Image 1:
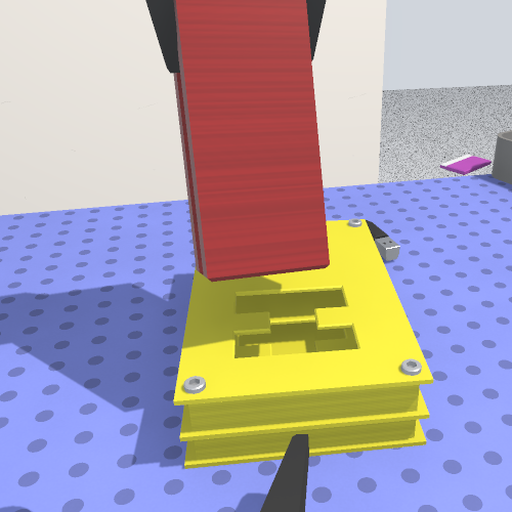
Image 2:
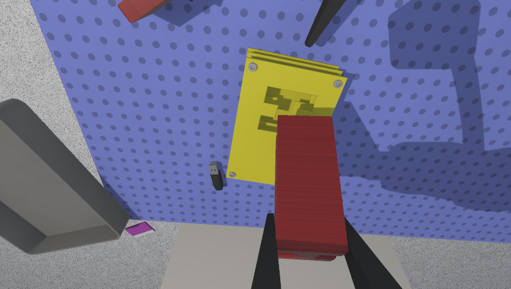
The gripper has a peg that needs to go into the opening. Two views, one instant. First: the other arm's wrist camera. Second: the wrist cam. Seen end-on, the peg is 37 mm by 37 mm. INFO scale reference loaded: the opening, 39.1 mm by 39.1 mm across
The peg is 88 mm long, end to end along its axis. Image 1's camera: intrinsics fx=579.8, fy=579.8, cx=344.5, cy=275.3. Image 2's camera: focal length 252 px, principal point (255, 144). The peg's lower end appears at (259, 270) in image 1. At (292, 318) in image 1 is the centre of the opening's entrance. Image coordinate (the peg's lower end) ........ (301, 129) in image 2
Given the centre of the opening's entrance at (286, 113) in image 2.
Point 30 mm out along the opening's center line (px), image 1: (290, 239)
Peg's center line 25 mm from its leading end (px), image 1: (251, 194)
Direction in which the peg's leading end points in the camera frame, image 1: [0.09, 0.99, 0.11]
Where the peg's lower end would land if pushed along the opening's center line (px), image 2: (298, 117)
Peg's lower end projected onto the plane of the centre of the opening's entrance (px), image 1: (262, 318)
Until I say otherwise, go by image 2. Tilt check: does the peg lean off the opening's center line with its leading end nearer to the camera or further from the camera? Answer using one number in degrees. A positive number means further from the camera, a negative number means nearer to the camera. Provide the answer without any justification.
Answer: -23
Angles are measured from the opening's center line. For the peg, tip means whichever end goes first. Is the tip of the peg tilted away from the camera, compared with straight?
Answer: No
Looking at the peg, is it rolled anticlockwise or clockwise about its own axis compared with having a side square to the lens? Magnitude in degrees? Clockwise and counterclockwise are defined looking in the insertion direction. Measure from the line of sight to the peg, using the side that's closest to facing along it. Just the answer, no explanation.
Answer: 8° clockwise
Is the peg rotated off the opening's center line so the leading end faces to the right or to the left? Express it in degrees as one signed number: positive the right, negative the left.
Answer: 8
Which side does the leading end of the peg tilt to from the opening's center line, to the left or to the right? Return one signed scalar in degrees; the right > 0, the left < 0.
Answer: 8
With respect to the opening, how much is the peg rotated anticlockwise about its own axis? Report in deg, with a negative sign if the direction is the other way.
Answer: 12
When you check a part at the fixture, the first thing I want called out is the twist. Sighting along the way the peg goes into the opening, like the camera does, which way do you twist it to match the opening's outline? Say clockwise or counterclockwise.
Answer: clockwise
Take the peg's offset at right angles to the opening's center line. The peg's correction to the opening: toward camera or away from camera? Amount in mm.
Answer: Toward camera, 5 mm.
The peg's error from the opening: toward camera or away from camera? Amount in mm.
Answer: Away from camera, 5 mm.
